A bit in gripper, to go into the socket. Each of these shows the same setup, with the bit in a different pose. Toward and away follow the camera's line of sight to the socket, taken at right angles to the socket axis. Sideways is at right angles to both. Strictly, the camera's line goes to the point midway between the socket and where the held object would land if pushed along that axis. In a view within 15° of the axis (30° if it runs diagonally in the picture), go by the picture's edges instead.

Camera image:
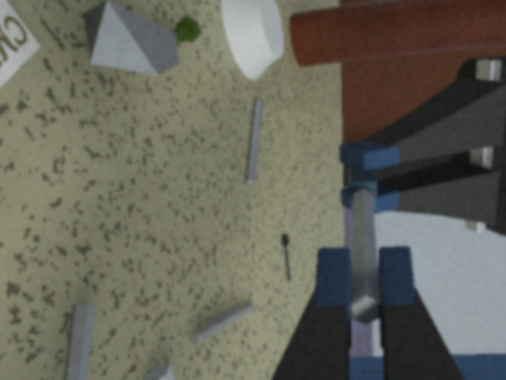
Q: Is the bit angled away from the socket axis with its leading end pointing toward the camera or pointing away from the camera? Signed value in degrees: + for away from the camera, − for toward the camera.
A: 0
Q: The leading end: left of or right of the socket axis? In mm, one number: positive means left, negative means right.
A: 0.0
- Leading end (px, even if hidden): (363, 197)
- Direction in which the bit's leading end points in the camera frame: [0.00, -0.40, 0.91]

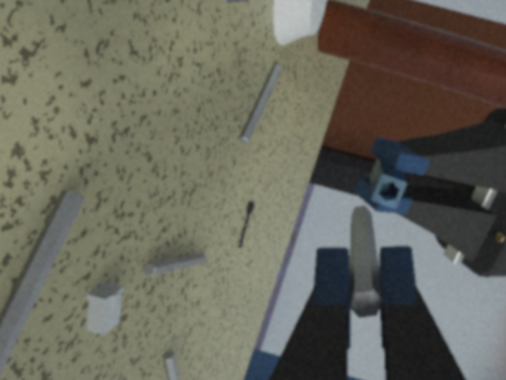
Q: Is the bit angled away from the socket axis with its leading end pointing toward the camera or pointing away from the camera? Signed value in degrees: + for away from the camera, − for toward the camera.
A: 5
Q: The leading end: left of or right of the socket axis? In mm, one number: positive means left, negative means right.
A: 11.8
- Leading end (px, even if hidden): (361, 214)
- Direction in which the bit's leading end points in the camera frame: [-0.01, -0.30, 0.95]

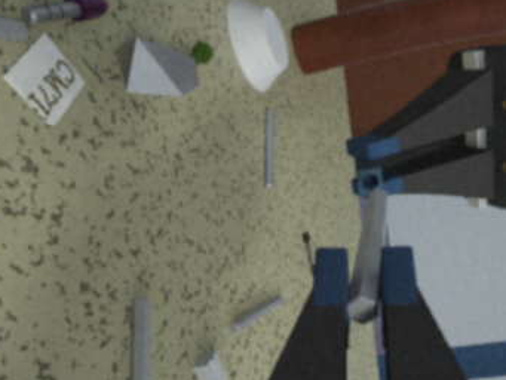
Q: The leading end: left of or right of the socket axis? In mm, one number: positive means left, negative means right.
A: -3.0
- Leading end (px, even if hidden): (378, 197)
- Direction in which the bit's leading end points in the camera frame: [0.09, -0.41, 0.91]

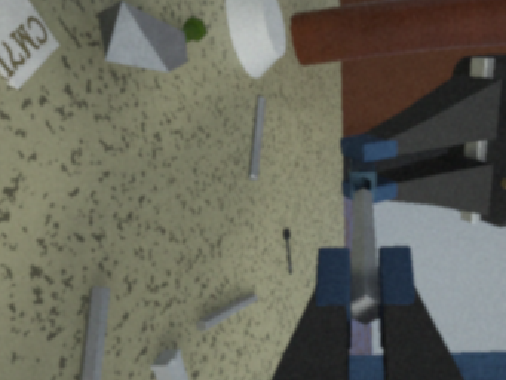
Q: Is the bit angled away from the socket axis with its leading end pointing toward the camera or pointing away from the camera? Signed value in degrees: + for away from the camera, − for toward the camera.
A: 0
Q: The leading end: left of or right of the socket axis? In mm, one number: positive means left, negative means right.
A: 0.0
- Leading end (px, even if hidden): (363, 197)
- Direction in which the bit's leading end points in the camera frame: [0.00, -0.40, 0.91]

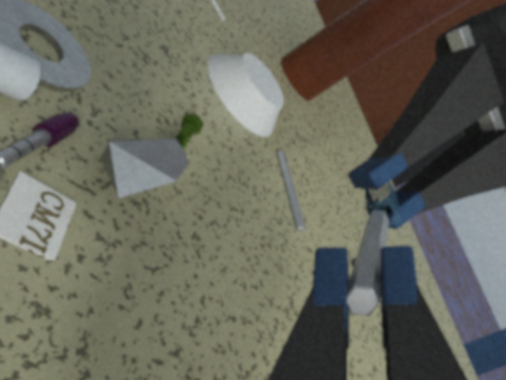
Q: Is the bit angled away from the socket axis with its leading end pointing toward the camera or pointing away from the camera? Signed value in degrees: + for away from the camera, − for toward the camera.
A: 9
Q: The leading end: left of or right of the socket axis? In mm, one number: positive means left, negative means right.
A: 2.3
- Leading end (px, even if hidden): (378, 219)
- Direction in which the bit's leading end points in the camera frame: [0.09, -0.27, 0.96]

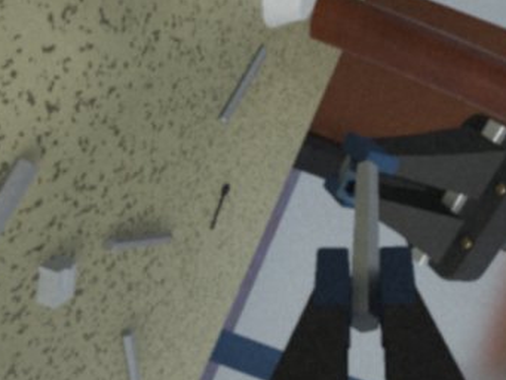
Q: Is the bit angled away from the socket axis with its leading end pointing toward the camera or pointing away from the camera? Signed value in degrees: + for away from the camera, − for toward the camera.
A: -11
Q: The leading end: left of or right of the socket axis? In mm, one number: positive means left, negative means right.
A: -4.8
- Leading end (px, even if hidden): (366, 169)
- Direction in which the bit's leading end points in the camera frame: [0.02, -0.57, 0.82]

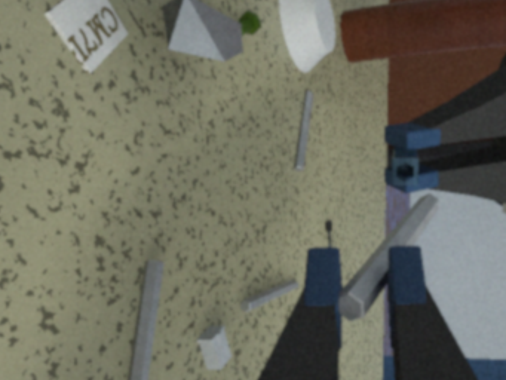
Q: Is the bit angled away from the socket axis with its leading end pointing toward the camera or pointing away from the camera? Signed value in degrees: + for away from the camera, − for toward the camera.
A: 2
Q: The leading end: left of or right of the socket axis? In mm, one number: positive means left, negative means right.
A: -9.0
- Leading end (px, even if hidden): (429, 203)
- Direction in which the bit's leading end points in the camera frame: [0.37, -0.37, 0.85]

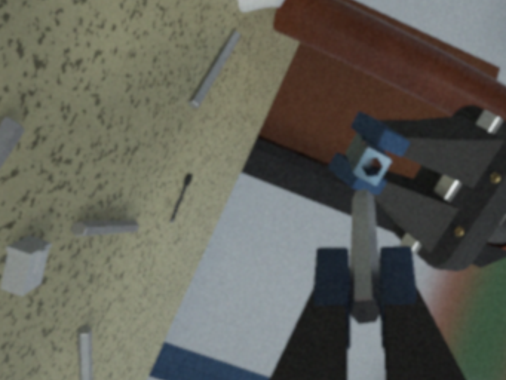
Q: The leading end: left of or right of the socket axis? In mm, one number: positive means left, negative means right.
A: 8.2
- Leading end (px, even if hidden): (363, 197)
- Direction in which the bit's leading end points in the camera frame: [0.00, -0.40, 0.91]
